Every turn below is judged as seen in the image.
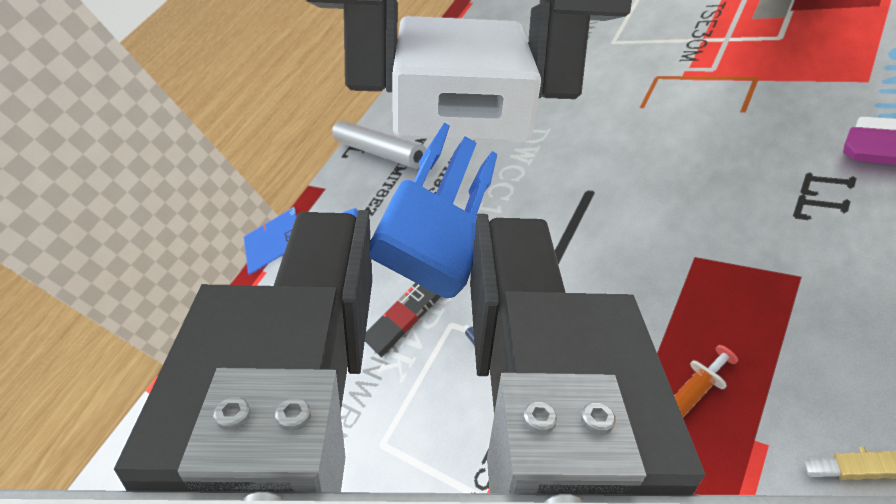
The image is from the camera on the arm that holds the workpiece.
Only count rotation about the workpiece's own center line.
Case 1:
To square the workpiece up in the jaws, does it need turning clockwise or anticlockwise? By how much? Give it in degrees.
Anticlockwise, 23 deg

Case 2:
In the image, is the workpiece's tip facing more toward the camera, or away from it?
Away
